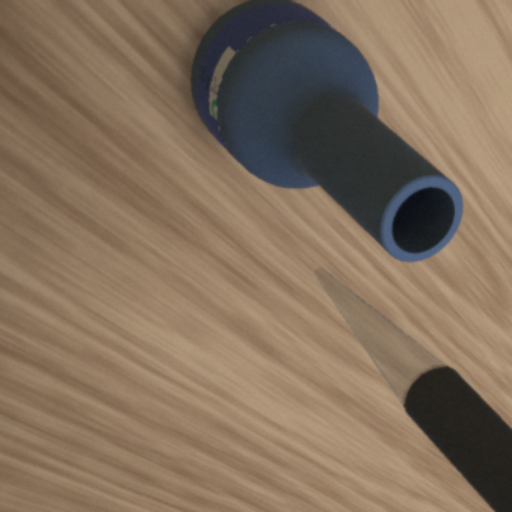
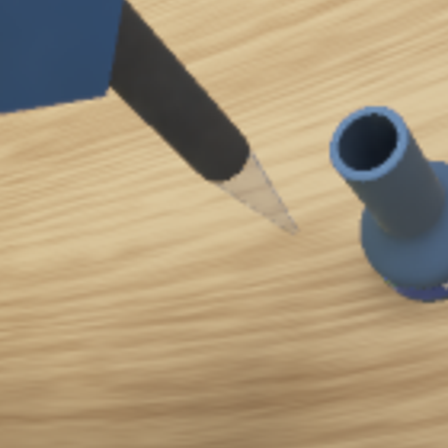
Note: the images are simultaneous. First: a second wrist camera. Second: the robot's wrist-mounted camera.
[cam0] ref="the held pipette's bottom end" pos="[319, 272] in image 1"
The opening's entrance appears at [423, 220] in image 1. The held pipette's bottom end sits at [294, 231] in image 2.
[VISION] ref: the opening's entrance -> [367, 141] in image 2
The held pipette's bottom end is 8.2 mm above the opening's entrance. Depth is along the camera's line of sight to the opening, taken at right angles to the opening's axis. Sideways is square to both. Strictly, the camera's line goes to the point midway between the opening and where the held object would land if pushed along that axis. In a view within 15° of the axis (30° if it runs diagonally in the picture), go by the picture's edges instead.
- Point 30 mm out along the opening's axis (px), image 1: [507, 297]
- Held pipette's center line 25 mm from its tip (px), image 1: [390, 348]
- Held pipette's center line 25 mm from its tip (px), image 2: [250, 185]
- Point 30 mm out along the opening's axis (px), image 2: [322, 77]
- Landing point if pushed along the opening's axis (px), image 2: [307, 244]
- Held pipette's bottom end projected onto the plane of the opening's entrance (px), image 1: [298, 250]
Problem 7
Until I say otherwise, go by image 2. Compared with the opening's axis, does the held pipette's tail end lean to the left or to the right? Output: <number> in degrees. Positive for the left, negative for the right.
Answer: -1
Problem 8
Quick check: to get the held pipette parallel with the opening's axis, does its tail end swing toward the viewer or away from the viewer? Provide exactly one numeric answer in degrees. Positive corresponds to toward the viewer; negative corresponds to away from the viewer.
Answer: -1
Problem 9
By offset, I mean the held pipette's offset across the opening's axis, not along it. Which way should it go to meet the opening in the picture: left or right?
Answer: Right
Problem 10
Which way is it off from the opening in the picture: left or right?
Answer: Left
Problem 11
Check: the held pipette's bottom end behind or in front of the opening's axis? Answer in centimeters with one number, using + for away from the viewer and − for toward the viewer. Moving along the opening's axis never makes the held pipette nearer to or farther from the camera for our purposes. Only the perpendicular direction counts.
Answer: -1.08
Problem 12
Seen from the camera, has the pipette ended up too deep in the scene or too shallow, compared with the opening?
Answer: Too shallow
